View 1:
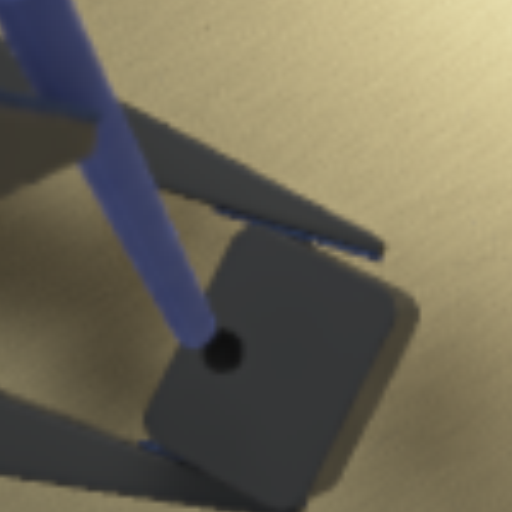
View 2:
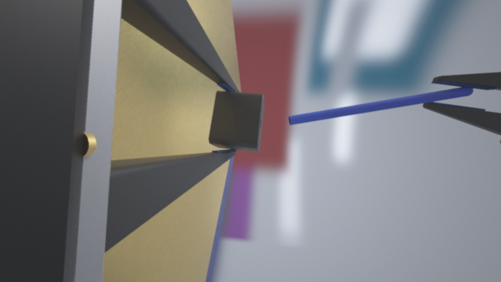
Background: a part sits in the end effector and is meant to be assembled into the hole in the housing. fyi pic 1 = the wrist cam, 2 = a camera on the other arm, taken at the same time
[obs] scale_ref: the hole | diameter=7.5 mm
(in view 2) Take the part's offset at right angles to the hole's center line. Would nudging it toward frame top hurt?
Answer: Yes
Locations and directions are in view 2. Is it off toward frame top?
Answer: Yes
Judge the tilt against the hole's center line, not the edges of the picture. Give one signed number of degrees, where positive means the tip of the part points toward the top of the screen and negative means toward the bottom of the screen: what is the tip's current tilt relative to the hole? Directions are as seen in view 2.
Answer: -14
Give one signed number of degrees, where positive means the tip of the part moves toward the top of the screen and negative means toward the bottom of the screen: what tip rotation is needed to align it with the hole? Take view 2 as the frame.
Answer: 14
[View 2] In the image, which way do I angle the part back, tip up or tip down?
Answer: Tip up
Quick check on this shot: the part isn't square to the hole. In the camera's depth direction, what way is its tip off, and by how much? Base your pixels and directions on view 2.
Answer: Toward the camera, 5°
